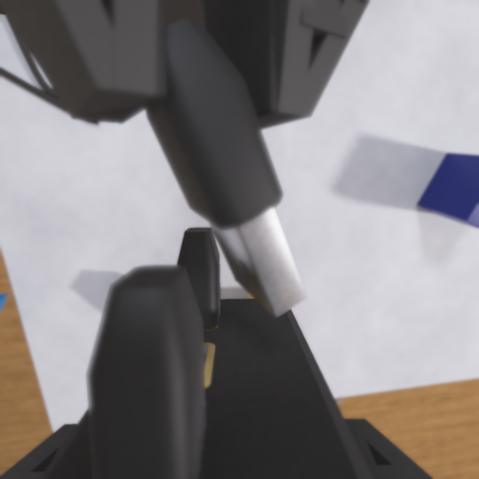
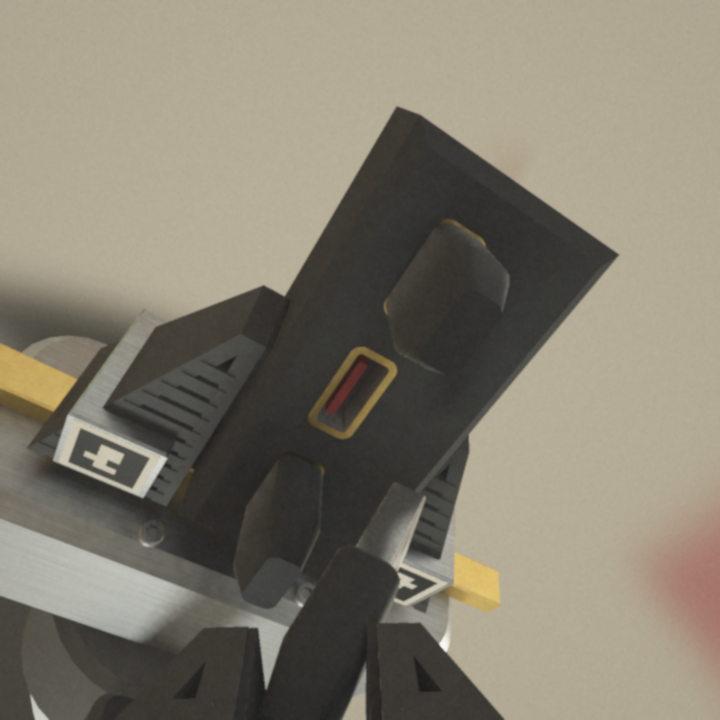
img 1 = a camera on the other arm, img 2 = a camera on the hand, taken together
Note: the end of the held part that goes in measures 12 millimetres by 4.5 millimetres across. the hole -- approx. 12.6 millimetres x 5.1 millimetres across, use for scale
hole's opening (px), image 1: (188, 363)
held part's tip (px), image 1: (268, 289)
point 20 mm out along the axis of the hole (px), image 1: (184, 228)
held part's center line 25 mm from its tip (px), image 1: (184, 88)
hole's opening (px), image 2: (351, 394)
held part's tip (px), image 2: (400, 518)
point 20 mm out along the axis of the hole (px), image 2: (354, 486)
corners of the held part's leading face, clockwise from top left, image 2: (394, 479), (427, 495), (406, 554), (376, 539)
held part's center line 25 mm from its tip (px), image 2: (305, 696)
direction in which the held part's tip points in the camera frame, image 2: [0.42, -0.45, 0.78]
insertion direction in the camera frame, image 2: [-0.03, -0.45, 0.89]
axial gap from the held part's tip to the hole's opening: 12.8 mm
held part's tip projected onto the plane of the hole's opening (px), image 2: (392, 458)
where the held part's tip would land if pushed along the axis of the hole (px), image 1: (268, 385)
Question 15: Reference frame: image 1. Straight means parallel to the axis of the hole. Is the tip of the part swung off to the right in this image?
Yes.
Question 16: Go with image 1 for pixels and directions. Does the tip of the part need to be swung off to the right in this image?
No.
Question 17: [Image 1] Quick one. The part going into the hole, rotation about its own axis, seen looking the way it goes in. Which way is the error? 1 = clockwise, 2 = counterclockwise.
2
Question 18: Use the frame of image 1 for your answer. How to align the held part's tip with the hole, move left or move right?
left
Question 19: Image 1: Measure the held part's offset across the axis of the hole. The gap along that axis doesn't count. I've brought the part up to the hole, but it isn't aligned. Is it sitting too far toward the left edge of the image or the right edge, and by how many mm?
The right edge, 11.0 mm
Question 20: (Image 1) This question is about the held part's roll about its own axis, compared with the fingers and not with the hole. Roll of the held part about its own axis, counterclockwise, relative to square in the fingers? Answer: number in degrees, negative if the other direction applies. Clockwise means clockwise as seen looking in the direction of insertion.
-10.6
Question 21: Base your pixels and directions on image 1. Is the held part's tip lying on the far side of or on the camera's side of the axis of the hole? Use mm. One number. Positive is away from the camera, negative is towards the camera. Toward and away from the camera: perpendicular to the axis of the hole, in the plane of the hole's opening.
-6.9
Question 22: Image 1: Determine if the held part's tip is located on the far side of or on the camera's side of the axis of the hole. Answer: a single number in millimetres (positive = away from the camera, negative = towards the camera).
-6.9
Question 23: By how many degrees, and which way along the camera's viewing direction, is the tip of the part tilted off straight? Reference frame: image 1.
16.8° away from the camera
